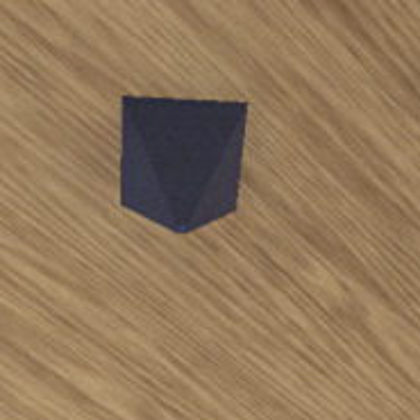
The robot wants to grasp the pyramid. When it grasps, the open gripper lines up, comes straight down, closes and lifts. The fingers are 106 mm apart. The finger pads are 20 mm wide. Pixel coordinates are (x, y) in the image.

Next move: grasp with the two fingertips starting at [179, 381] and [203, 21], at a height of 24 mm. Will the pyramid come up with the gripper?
Yes.
